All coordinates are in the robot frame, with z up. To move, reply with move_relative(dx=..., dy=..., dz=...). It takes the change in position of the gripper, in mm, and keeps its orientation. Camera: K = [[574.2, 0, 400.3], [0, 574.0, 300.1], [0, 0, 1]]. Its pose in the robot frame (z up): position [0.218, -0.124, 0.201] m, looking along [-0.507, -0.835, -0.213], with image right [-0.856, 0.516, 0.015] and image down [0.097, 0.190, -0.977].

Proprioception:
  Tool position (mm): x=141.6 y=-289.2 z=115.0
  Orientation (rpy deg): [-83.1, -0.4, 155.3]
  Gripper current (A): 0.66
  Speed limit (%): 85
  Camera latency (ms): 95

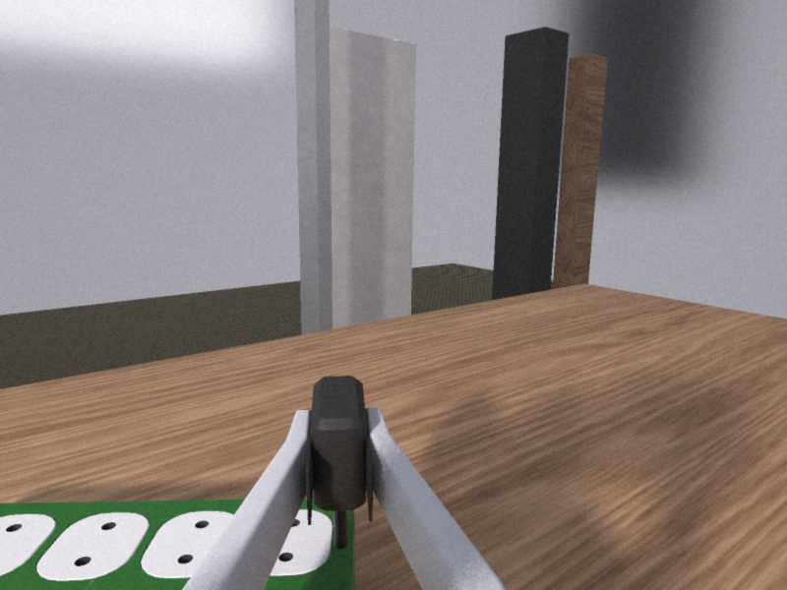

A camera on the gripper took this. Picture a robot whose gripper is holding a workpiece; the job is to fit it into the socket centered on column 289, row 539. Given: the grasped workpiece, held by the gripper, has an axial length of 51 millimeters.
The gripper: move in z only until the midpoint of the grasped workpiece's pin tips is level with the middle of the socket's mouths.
move_relative(dx=0.0, dy=0.0, dz=-3.0)
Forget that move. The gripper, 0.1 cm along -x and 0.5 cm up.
move_relative(dx=-1.0, dy=0.0, dz=5.0)
